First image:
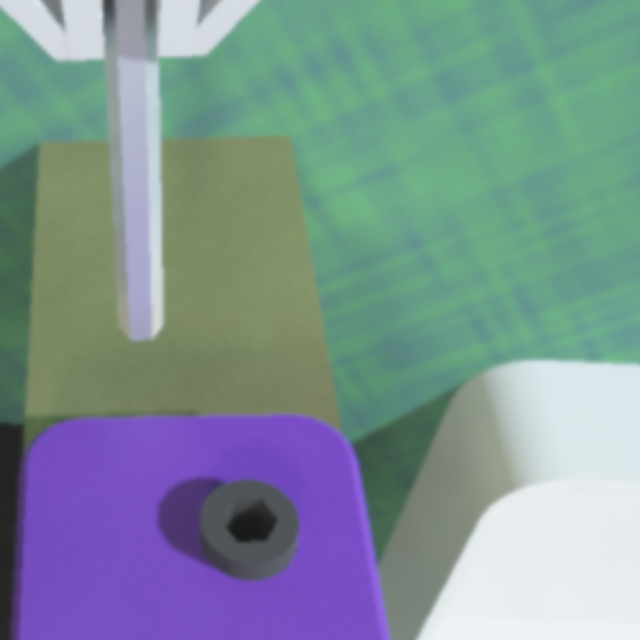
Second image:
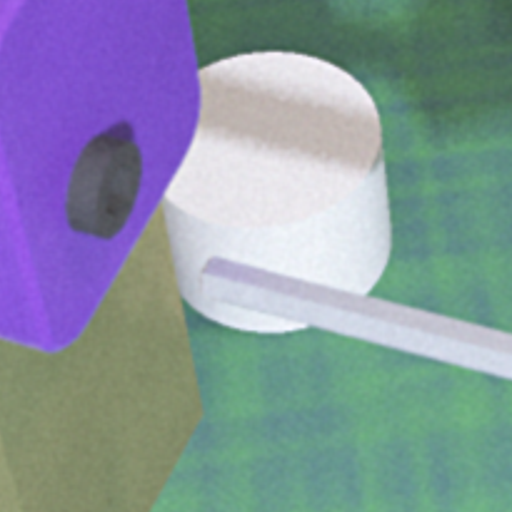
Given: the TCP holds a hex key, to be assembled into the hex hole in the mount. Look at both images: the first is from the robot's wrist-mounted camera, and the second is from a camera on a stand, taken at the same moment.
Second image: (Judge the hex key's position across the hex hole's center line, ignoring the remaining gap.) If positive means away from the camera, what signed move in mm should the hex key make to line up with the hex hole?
-27.7 mm
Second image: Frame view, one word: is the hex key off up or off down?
down
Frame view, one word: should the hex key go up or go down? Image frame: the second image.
up
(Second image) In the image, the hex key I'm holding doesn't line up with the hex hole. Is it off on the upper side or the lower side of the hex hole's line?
lower
